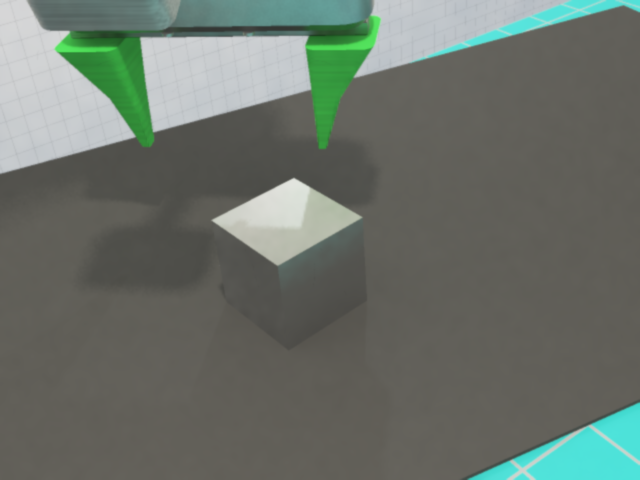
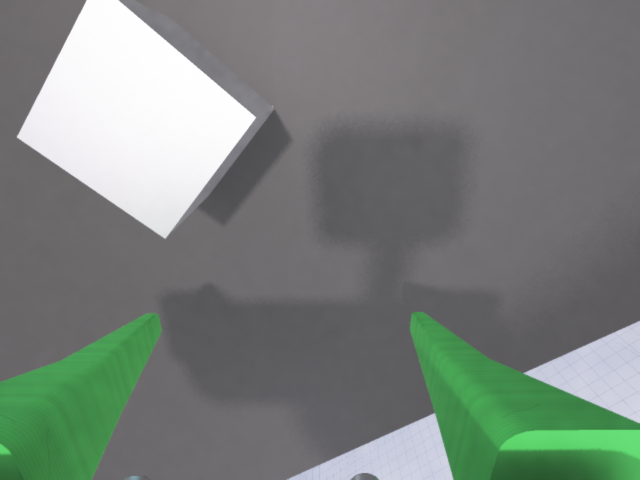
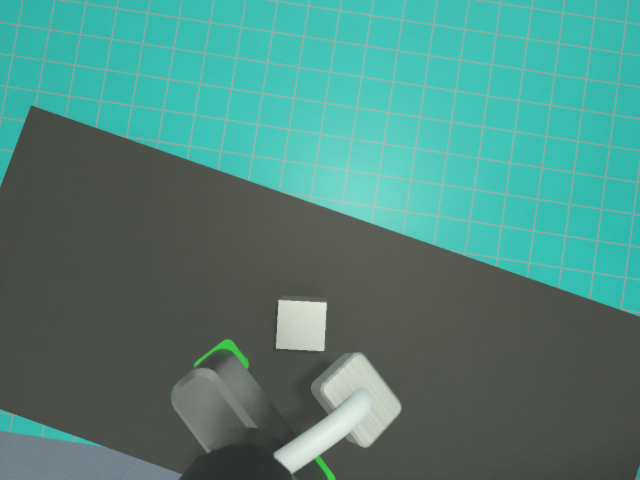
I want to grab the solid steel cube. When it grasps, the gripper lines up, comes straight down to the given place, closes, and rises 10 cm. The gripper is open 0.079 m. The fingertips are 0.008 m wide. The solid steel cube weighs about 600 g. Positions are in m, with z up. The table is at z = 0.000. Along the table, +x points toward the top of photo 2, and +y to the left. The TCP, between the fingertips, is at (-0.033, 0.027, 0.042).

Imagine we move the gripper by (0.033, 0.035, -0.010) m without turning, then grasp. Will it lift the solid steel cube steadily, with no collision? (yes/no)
no

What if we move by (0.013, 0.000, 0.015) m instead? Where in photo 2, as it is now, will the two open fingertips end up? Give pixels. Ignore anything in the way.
(129, 315) and (428, 314)

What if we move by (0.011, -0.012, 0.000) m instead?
(192, 292) and (452, 291)

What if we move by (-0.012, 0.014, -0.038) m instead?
(167, 292) and (353, 291)

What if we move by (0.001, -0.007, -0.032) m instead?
(209, 271) and (408, 270)
